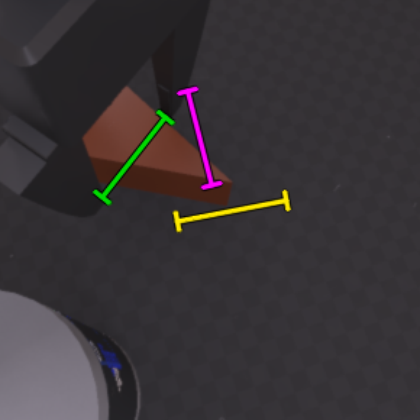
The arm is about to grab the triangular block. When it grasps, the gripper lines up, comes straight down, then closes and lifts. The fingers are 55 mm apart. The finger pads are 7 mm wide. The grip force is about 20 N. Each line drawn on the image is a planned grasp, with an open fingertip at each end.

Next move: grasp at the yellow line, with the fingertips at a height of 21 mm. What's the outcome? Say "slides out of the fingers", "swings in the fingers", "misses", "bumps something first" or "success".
misses
